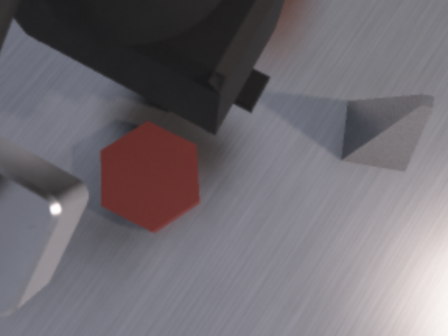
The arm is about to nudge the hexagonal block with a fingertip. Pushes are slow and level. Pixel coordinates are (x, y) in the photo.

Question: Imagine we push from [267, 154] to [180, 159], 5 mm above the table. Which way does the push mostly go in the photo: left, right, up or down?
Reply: left

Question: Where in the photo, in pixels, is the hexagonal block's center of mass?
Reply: [151, 177]

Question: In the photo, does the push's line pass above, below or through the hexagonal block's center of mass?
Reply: Above it

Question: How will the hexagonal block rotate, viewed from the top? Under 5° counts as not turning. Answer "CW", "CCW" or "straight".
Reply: CCW
